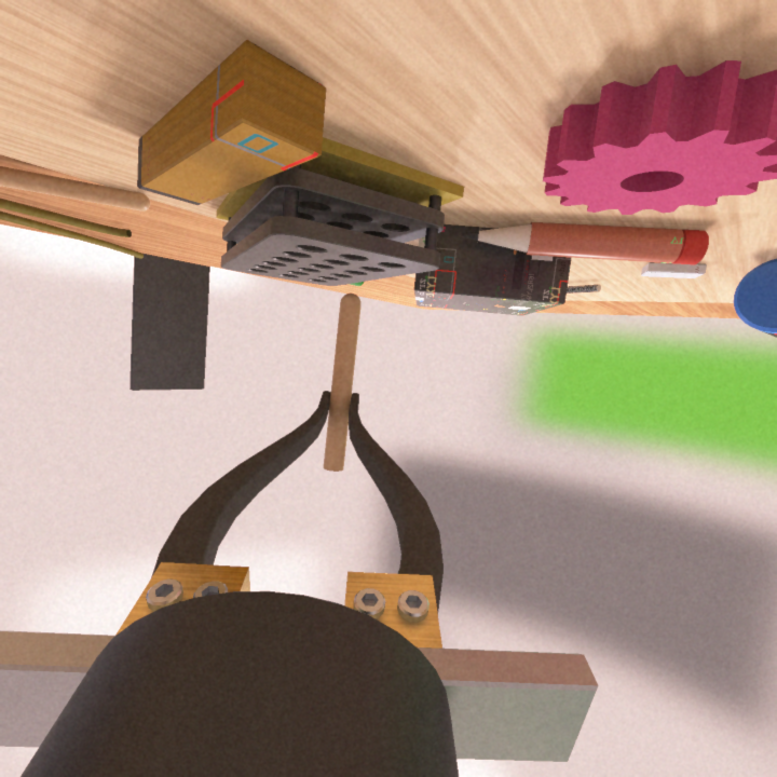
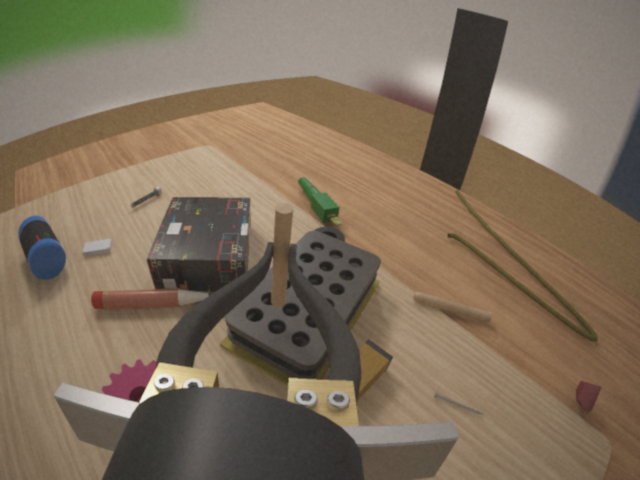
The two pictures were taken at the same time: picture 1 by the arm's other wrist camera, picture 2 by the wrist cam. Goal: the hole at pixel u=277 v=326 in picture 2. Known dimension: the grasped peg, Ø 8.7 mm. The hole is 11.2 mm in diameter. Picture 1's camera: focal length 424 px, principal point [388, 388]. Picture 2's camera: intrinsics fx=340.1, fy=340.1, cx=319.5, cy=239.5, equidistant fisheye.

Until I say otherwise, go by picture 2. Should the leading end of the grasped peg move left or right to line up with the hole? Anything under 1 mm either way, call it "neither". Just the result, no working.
neither
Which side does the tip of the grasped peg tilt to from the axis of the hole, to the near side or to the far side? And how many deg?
far side, 3°
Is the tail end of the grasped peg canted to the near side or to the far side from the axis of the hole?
near side
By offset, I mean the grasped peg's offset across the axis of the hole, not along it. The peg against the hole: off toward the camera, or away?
away
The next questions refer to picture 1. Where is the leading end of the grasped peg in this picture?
[351, 293]
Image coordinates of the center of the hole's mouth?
[353, 257]
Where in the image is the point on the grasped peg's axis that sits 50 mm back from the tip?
[339, 413]
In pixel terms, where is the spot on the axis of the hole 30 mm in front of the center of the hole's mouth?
[347, 334]
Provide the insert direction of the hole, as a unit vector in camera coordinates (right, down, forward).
[0.10, -0.99, -0.11]
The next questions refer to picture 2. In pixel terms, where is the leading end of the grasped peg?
[278, 305]
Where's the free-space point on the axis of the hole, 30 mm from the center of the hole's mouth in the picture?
[278, 294]
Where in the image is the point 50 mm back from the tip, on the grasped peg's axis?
[281, 245]
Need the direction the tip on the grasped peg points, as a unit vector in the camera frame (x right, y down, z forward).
[-0.12, 0.75, 0.65]
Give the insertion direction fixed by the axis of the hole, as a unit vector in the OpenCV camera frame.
[-0.11, 0.79, 0.61]
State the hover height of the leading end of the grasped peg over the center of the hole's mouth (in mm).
13.1 mm
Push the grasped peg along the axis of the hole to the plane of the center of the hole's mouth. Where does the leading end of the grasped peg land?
[277, 318]
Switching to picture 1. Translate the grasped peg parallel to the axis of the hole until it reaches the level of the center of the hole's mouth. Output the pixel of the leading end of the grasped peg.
[354, 260]
